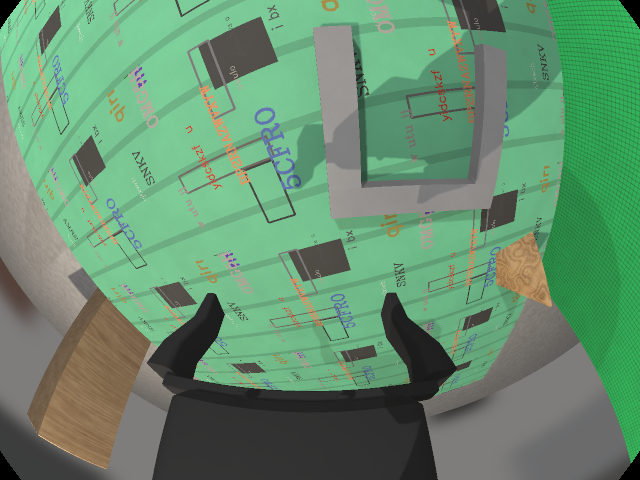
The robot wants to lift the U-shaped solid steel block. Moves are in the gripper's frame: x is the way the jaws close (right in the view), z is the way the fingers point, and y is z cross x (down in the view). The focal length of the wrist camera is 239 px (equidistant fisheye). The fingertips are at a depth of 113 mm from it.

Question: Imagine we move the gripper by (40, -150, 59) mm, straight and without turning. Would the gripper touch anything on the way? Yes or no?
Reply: No

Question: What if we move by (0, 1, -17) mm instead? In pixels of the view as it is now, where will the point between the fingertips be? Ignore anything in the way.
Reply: (298, 338)

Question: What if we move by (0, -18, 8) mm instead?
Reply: (298, 269)

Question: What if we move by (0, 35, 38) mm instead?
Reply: (305, 297)
